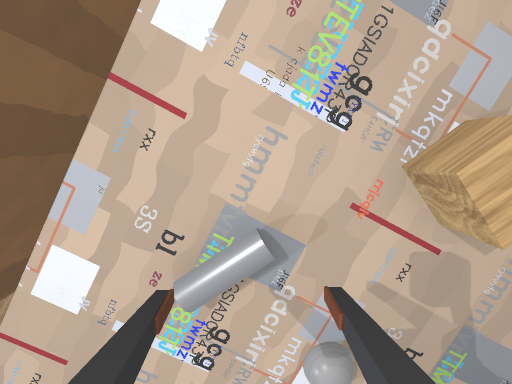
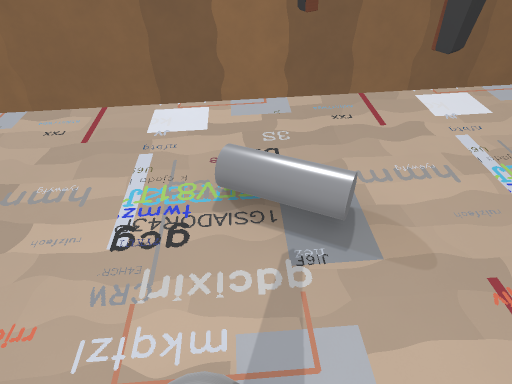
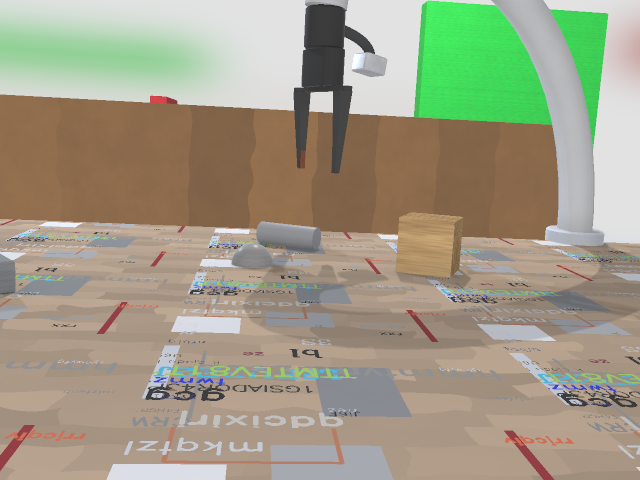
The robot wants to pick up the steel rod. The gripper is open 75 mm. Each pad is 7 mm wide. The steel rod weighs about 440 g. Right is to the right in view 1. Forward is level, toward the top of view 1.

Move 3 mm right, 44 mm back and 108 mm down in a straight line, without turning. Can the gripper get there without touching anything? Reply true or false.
false
